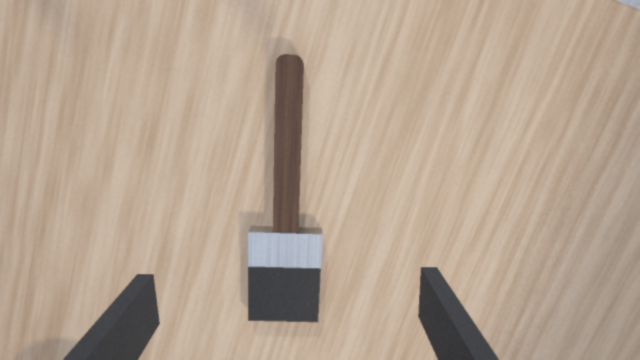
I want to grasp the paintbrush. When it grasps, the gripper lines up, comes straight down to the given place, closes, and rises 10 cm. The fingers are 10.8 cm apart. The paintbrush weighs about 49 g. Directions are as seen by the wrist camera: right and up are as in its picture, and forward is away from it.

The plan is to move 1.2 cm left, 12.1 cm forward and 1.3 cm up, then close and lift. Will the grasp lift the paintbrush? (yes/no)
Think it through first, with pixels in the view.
Open fingertips: (209, 230) and (360, 227)
Their height above the table: 0.8 cm
Way in: clear.
The fingers overlap it by 0.5 cm from their tips.
Width at the pads: 5.2 cm
Once gripped, the pads press on it head-on.
Weight: about 49 g
Center of mass: (286, 227), 0.3 cm horizontally from the middle of where it's gripped
The pads can hold that.
Answer: yes
